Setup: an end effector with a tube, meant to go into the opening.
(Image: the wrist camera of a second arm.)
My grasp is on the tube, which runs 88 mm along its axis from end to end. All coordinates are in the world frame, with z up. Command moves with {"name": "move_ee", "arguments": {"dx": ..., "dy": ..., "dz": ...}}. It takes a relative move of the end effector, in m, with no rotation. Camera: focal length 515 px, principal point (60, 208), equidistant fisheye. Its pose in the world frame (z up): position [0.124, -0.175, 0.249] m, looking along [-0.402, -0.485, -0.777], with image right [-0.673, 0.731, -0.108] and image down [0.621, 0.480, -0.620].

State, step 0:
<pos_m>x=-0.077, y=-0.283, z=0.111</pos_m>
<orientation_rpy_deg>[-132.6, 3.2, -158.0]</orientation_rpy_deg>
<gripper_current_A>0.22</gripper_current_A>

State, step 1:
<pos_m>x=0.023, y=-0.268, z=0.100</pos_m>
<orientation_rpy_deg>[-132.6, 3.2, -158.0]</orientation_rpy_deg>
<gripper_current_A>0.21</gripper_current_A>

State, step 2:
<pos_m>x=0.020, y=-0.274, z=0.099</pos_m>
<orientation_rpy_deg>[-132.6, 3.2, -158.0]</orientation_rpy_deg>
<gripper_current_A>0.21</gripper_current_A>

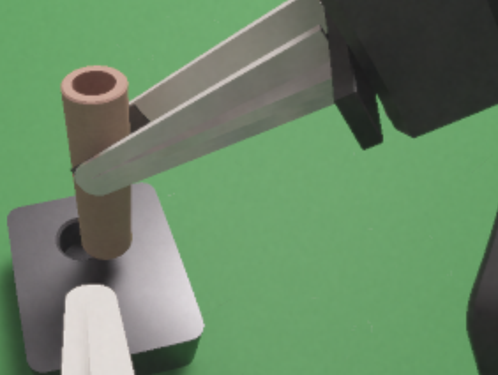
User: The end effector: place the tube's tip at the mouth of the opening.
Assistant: {"name": "move_ee", "arguments": {"dx": -0.001, "dy": -0.018, "dz": -0.015}}
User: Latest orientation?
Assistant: [-132.6, 3.2, -158.0]
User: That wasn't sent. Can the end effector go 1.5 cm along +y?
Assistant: {"name": "move_ee", "arguments": {"dx": 0.000, "dy": 0.015, "dz": 0.000}}
